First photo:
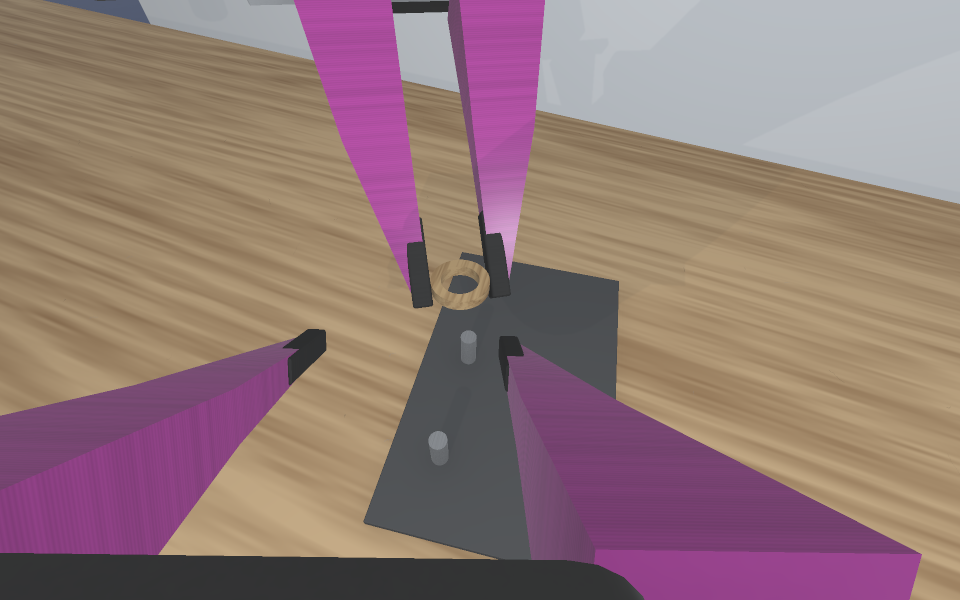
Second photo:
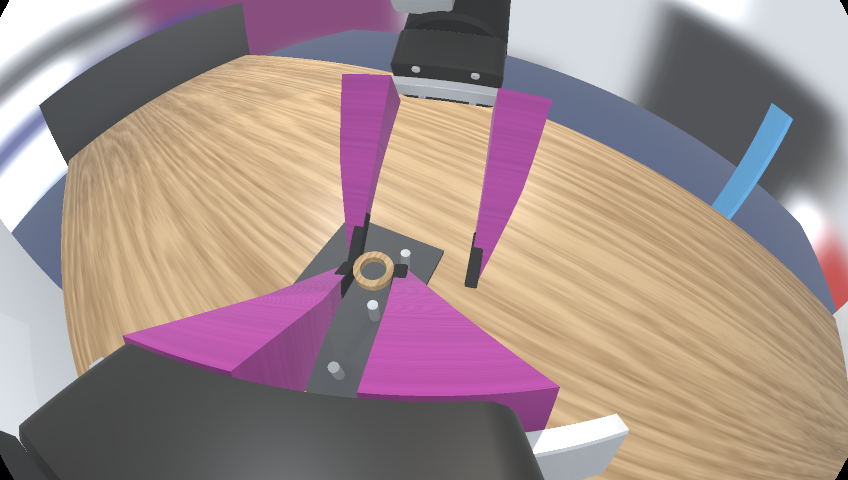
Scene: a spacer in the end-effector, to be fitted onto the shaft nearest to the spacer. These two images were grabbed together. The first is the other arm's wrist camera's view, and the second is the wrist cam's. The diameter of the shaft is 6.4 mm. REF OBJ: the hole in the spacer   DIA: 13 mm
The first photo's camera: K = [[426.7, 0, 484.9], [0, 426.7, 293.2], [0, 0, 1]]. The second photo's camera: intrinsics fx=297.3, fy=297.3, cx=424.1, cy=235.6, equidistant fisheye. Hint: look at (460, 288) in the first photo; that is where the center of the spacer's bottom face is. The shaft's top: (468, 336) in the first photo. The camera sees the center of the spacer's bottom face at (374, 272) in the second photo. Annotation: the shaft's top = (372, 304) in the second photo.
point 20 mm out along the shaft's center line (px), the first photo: (469, 306)
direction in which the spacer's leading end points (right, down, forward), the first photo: [-0.04, 0.68, 0.73]
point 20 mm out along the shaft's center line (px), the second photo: (369, 286)
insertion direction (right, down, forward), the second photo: [-0.06, 0.66, 0.75]
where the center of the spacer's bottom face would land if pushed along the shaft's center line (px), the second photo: (378, 303)
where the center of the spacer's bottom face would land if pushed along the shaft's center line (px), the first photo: (460, 340)
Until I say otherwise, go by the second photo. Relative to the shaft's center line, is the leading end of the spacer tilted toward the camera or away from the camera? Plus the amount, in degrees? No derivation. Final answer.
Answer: away, 3 deg
